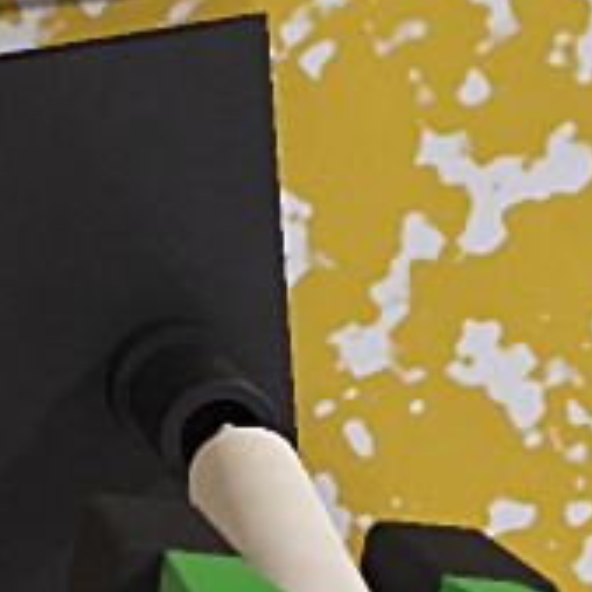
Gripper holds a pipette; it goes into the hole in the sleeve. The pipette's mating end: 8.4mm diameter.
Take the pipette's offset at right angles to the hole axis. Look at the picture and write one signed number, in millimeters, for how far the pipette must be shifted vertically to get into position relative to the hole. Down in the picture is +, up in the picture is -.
+1 mm
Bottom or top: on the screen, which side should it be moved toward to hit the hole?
bottom
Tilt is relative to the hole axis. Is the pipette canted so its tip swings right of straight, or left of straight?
Right
